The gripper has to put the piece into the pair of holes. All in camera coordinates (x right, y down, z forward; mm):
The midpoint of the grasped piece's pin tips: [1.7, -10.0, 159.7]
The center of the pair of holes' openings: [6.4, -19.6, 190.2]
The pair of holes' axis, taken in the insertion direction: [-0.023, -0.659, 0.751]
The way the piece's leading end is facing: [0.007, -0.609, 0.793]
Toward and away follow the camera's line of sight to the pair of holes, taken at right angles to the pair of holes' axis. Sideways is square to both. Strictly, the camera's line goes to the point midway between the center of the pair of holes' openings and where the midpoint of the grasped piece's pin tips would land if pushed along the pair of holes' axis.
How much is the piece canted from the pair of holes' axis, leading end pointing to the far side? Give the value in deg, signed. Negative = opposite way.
3.9

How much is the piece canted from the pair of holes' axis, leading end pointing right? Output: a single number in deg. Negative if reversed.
1.5

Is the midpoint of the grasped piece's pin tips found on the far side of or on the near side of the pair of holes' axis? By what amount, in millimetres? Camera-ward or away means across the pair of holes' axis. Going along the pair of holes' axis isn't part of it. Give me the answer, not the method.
near side, 13.2 mm

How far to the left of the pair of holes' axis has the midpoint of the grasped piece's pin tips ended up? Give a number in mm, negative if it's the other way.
4.4
